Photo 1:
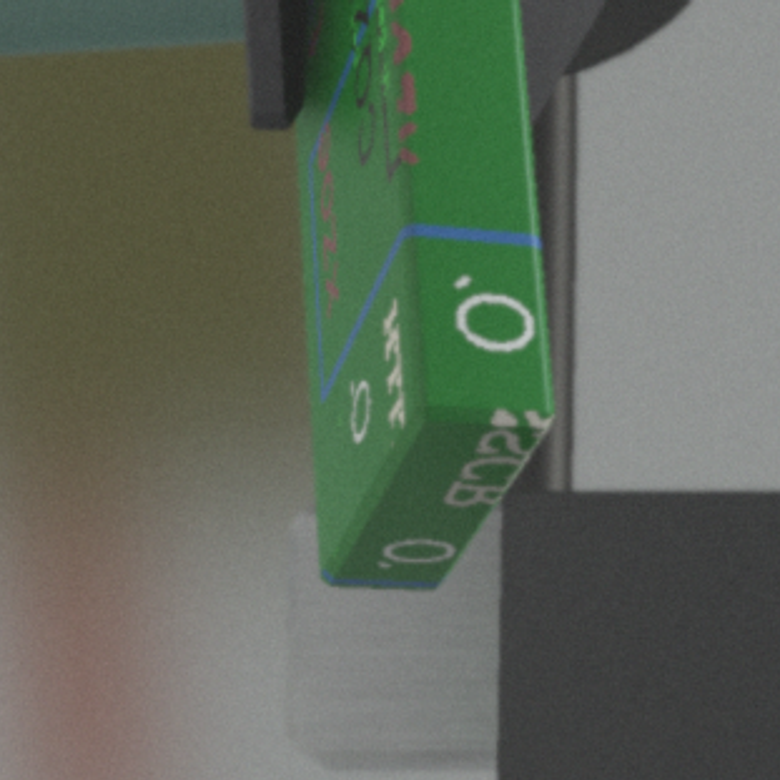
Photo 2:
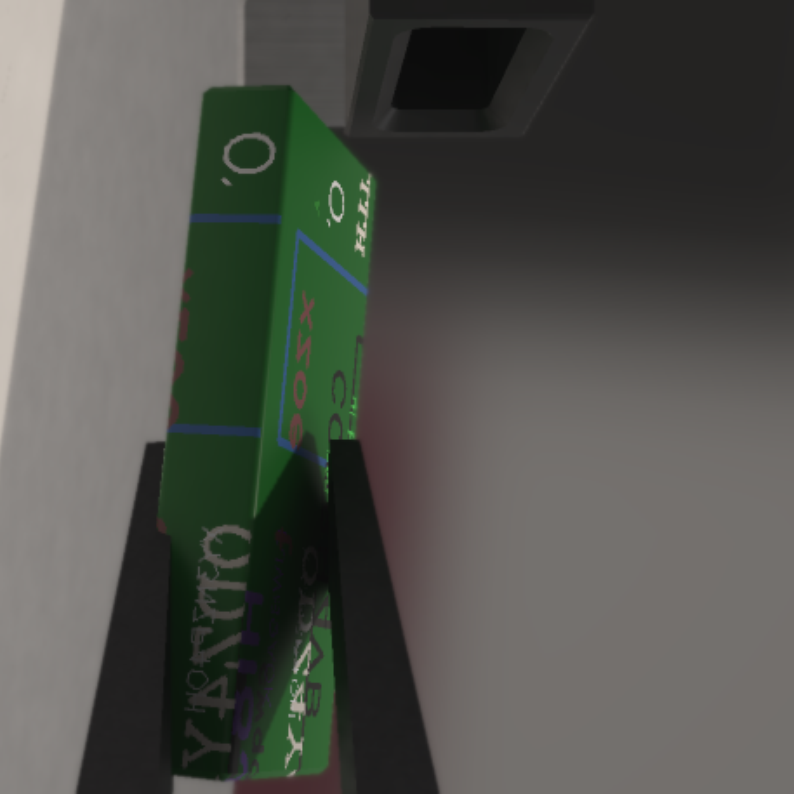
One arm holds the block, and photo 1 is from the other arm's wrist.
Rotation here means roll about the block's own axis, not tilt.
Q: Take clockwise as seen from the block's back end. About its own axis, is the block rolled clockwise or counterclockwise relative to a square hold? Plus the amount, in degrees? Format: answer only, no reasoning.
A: 19.1° counterclockwise
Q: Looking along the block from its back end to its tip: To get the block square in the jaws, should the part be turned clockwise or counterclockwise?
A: Clockwise
